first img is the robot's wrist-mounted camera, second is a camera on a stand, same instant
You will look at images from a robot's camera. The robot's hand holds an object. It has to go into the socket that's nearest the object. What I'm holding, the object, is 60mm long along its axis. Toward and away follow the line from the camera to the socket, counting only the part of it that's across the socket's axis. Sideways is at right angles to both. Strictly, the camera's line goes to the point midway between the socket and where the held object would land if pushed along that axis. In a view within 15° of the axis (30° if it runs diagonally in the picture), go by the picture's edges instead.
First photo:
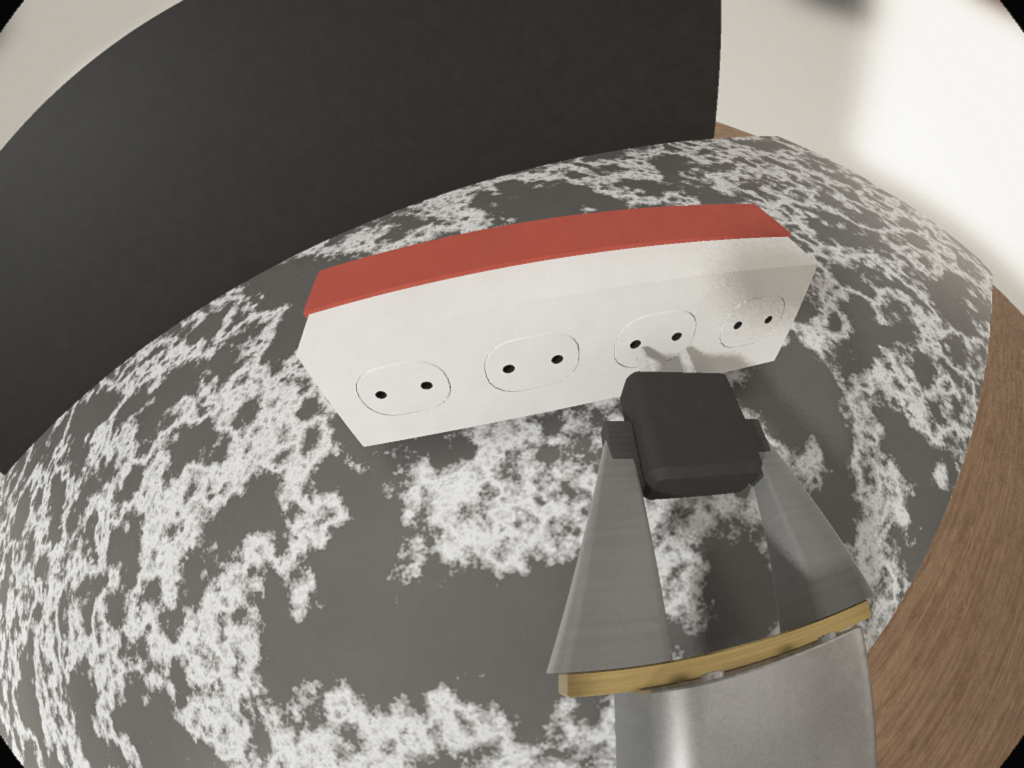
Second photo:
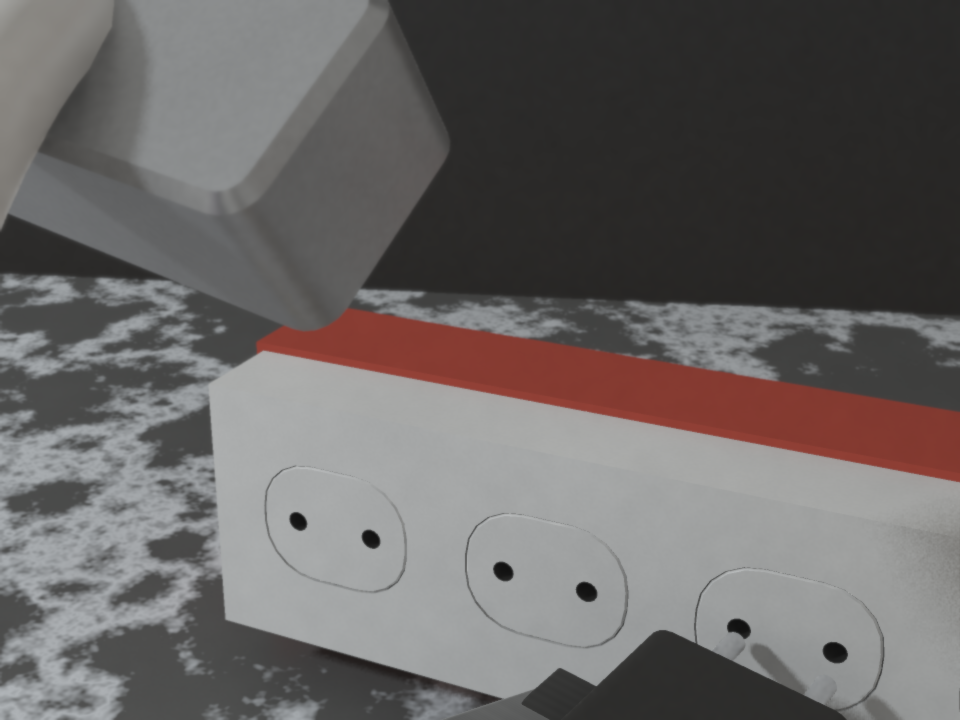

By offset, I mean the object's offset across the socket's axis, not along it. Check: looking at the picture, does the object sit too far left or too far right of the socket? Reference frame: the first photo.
Too far left
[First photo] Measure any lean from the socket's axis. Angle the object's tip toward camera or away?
toward
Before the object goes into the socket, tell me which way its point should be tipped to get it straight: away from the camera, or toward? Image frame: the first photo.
Toward
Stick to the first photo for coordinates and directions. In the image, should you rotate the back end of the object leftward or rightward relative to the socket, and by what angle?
Rightward, 7°
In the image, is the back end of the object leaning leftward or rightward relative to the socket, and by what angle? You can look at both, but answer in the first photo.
Leftward, 7°
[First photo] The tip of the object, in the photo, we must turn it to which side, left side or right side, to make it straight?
left
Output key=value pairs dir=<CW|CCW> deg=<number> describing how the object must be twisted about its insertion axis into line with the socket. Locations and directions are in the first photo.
dir=CCW deg=7
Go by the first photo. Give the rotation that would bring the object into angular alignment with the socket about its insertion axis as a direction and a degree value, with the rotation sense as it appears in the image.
anticlockwise 7 deg
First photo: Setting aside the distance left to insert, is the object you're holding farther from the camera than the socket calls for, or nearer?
Farther
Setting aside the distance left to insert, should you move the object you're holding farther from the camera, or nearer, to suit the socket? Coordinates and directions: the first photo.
Nearer
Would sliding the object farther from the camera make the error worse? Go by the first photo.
Yes
